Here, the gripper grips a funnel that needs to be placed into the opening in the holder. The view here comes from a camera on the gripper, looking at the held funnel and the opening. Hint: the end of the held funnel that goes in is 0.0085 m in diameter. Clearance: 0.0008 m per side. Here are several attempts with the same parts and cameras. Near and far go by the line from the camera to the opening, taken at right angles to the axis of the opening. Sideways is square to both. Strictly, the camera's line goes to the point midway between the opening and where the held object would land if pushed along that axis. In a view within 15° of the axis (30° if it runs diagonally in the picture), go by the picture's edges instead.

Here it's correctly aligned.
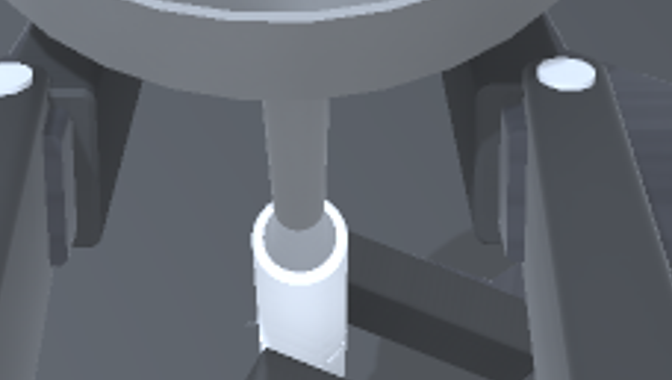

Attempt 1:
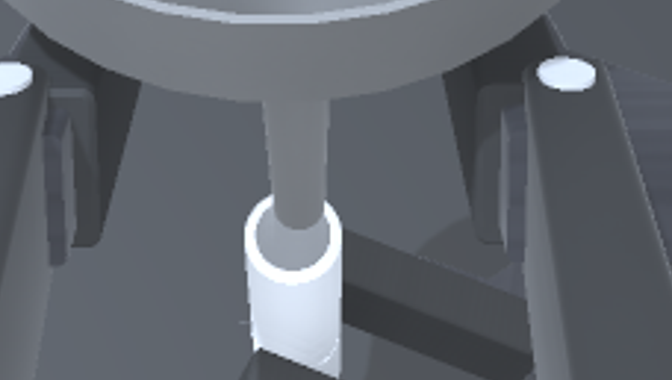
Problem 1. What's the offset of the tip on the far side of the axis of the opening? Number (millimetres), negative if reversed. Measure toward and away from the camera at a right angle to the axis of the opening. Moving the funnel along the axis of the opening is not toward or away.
2.0
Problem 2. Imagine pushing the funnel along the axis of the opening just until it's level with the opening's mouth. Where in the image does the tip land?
(299, 219)

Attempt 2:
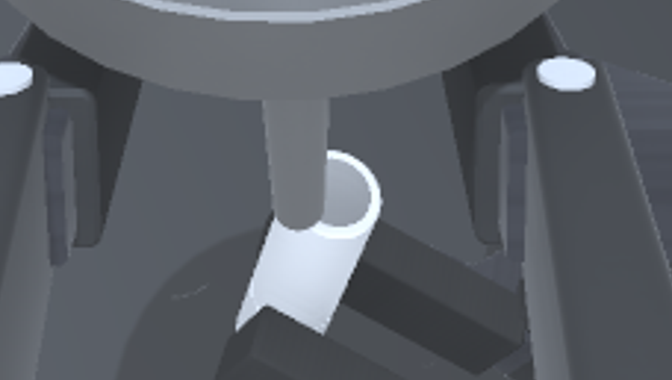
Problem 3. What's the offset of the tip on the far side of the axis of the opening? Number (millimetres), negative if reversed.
-5.3
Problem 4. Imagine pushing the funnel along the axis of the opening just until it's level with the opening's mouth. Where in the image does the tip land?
(296, 213)
